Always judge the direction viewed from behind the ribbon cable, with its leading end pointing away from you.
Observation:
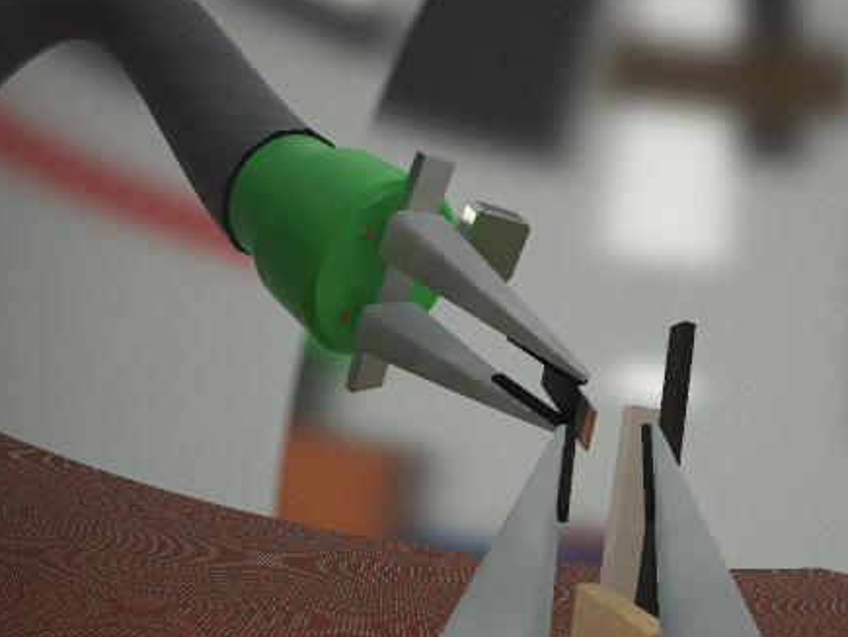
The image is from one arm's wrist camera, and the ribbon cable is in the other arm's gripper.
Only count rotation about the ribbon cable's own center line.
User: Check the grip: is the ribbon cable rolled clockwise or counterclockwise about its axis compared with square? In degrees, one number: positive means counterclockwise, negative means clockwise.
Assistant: -12
